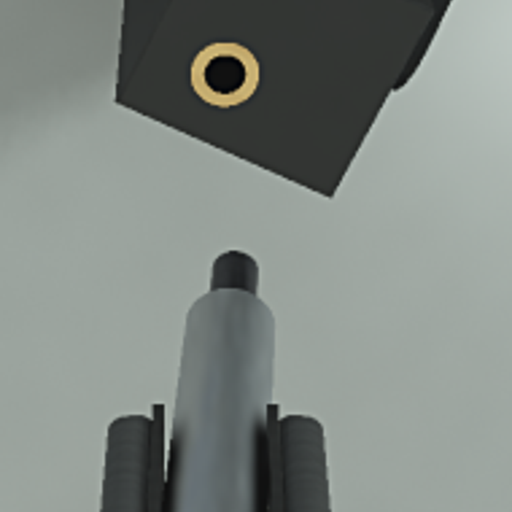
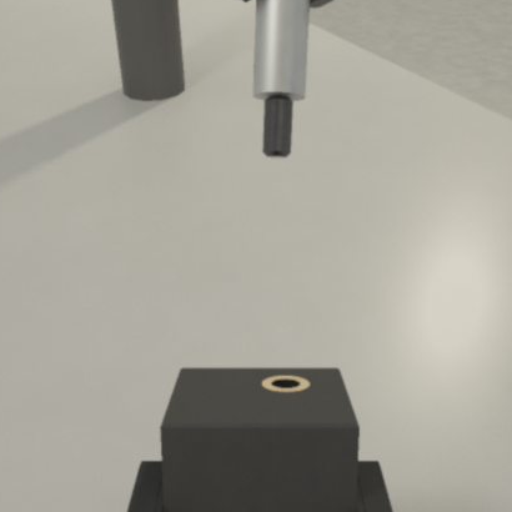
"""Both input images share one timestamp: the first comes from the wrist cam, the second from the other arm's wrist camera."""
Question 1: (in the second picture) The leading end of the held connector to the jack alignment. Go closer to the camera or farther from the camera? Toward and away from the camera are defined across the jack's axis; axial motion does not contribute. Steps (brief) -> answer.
The second picture: tip at (276, 157), jack at (285, 383)
The first picture: tip at (235, 266), jack at (225, 74)
Let g be the gap along the axis, d the offset away from the second picture's camera, and s the offset to the right in the second picture
s ≈ -2.3 mm
In the second picture it looks 43.5 mm out along the axis: 0.94 g + 0.33 d = 43.5
In the first picture it looks 22.2 mm out along the axis: 0.4 g + 0.78 d - 0.49 s = 22.2
Solving: g = 44.9 mm, d = 4.0 mm
Answer: closer

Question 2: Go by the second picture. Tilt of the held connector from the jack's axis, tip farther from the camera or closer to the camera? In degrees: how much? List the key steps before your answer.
If it were straight, the held connector would be seen about 89° from end-on
It's seen about 96° from end-on
Its rear end leans 96 - 89 = 7° farther from the camera, so its tip points closer to the camera
Answer: closer, 7°

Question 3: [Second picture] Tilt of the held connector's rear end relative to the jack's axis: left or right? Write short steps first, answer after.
Tip at (276, 157)
20 mm back along its center line: (281, 46)
If it were straight, that would be at (277, 43)
The difference has a component of 3.7 px right
At about 5.4 px/mm, that's 3.7 / 5.4 = 0.7 mm
Its rear end leans asin(0.7 / 20) = 2° that way, so its tip points left
Answer: right

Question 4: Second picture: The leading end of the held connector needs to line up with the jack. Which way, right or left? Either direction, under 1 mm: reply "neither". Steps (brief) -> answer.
Tip at (276, 157), jack at (285, 383)
Gap along the axis ≈ 44.6 mm
Pushed straight in, it lands at (275, 376)
Its miss has a component of 10.8 px left
Scale that way ≈ 4.8 px/mm
Offset = 10.8 / 4.8 = 2.3 mm
Answer: right

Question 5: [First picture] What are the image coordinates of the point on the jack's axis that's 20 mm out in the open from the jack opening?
(229, 135)

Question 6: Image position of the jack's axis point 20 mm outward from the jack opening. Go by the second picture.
(286, 287)

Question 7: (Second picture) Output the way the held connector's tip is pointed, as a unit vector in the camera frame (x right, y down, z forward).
[-0.04, 0.98, 0.19]

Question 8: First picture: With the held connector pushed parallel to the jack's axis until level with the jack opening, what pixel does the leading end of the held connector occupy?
(224, 105)
